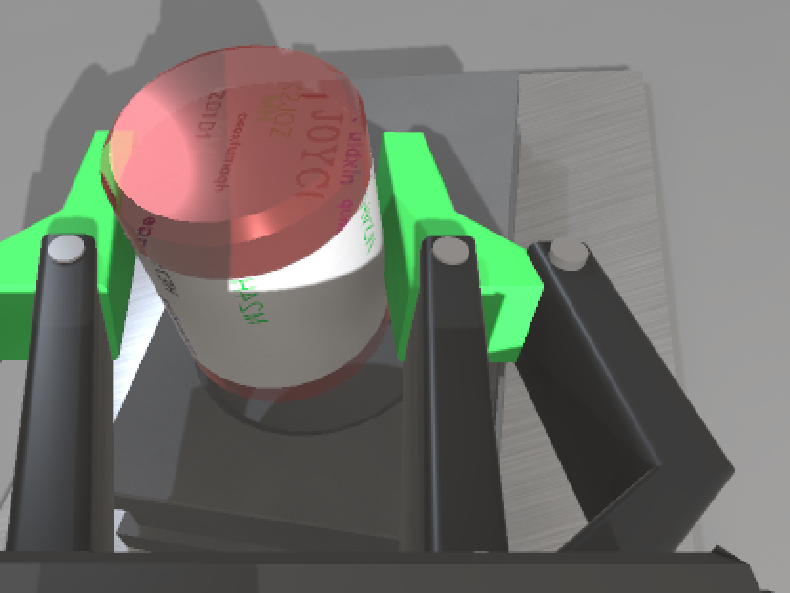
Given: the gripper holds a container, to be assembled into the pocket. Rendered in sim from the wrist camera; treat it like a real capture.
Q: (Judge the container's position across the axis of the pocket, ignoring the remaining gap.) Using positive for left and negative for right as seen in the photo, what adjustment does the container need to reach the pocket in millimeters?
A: -3.9 mm
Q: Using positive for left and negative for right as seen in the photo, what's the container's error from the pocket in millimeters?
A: +3.9 mm
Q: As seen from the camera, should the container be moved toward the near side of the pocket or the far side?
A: near
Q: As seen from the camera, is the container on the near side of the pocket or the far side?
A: far
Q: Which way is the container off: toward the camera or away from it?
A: Away from the camera, 1.0 mm.
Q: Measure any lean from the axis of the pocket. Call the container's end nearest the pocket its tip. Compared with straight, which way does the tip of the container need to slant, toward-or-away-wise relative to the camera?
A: Toward the camera
